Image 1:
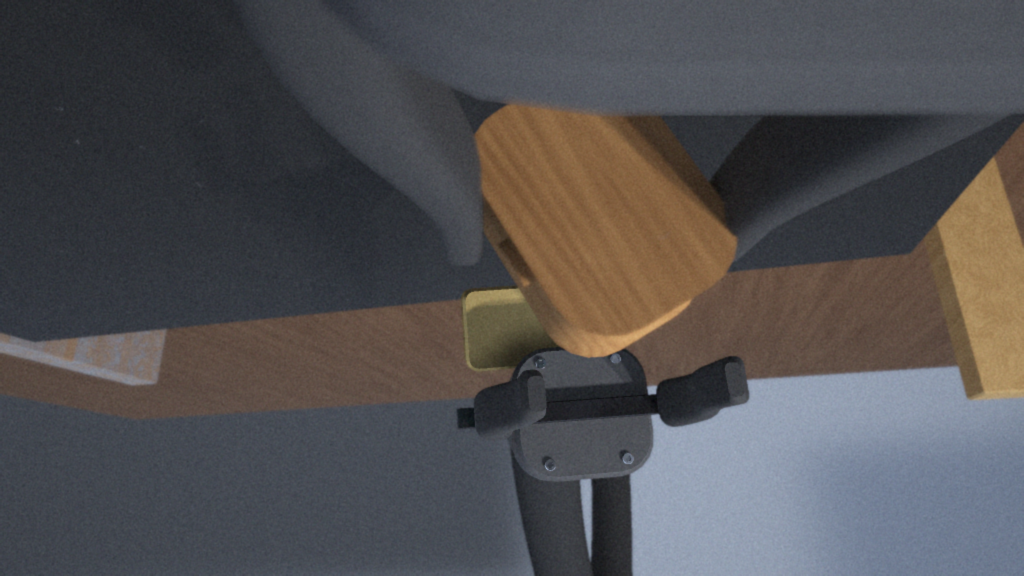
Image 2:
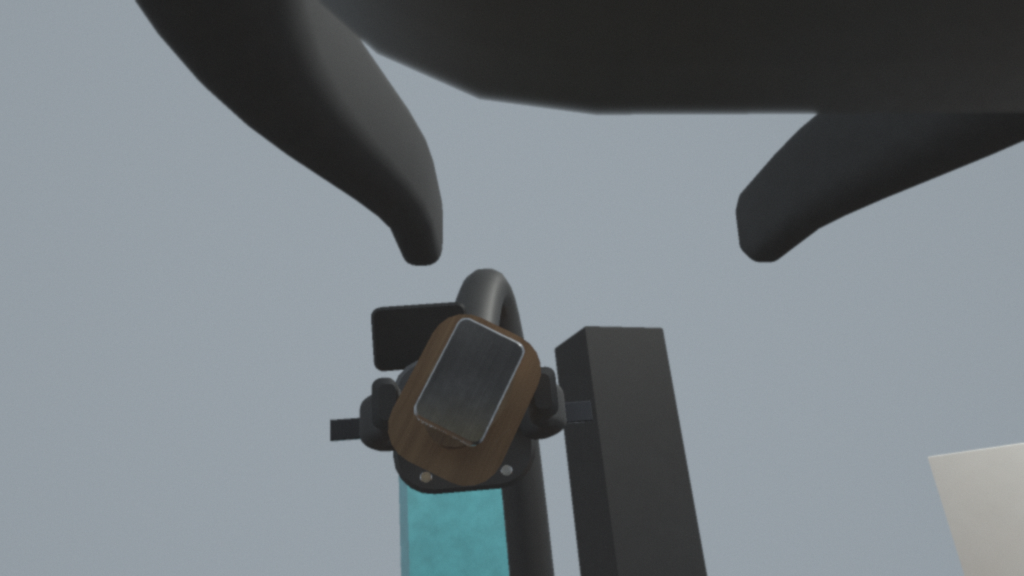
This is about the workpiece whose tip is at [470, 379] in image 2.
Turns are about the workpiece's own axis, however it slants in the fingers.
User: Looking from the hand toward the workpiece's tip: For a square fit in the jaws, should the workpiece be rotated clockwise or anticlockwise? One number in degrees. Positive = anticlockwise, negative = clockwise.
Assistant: -30
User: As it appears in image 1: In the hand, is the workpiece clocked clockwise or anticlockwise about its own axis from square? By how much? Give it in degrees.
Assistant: 30° anticlockwise
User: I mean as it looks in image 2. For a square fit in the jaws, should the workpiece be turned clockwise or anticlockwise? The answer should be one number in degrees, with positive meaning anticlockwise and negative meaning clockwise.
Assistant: +30
